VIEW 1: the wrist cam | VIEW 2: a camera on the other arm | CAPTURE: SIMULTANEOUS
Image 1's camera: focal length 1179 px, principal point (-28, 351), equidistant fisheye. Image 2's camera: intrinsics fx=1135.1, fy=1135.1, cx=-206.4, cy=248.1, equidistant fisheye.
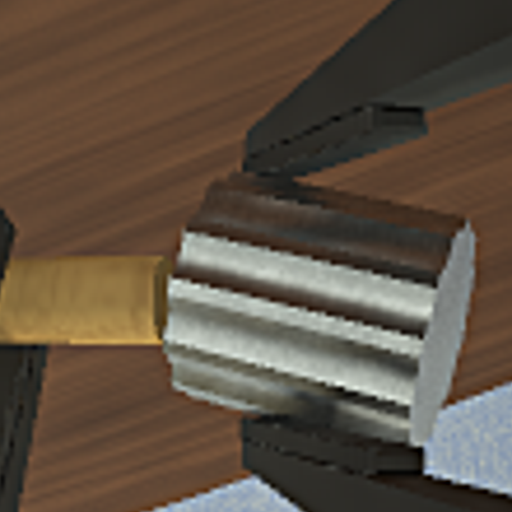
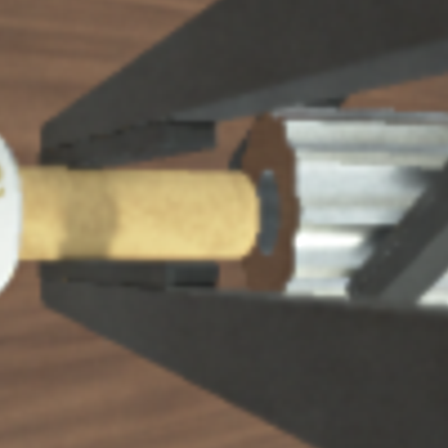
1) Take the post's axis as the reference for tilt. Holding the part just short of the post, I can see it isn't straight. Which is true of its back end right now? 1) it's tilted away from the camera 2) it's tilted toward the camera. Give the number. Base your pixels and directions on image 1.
2
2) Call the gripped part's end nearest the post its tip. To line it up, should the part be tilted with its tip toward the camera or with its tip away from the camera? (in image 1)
Tilt it 6.7° with its tip toward the camera.
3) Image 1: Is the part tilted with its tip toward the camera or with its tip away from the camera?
It's tilted 6.7° with its tip away from the camera.
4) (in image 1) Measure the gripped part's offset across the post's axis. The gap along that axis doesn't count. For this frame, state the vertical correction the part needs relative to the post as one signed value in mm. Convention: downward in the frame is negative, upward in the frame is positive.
-1 mm
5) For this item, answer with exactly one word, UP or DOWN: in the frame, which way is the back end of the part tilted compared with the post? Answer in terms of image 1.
DOWN
